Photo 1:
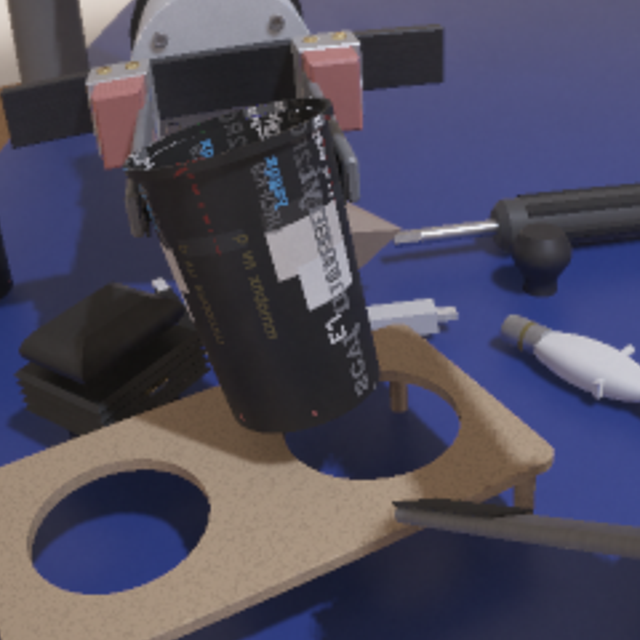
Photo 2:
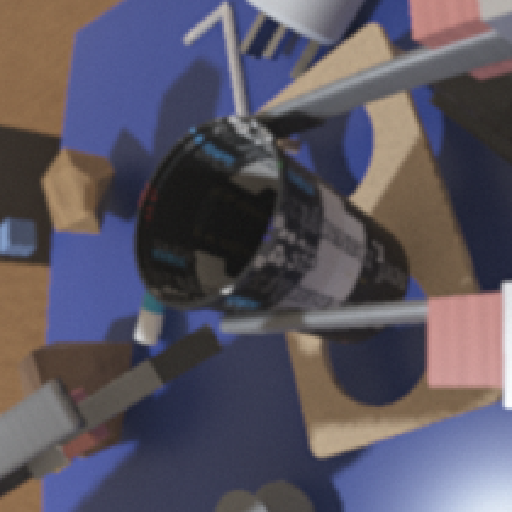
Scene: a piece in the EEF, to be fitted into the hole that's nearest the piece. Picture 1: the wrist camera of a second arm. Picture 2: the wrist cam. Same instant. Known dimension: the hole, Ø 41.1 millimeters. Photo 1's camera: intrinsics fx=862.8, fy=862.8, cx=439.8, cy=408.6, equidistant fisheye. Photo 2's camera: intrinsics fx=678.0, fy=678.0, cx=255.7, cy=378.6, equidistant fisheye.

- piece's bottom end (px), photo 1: (305, 388)
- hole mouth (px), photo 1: (371, 420)
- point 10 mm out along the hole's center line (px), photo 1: (368, 385)
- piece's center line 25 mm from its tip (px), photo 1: (273, 288)
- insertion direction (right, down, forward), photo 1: [0.02, 0.80, 0.60]
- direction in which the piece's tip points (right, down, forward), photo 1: [0.20, 0.83, 0.52]
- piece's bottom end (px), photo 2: (353, 282)
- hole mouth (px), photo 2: (373, 335)
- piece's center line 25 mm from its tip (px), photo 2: (300, 256)
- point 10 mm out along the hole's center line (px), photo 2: (351, 333)
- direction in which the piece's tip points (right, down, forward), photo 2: [0.64, 0.15, 0.76]
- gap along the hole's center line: 10.8 mm
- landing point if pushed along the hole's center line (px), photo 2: (377, 286)
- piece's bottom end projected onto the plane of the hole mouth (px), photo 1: (311, 427)
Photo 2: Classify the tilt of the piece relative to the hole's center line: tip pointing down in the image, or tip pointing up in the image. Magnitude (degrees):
10° down
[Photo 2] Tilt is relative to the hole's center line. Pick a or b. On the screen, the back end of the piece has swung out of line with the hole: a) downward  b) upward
b
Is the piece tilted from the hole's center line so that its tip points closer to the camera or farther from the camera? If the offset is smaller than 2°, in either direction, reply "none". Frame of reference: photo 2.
farther
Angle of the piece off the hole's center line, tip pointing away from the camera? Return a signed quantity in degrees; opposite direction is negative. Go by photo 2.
+6
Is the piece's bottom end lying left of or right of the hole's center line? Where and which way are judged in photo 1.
left
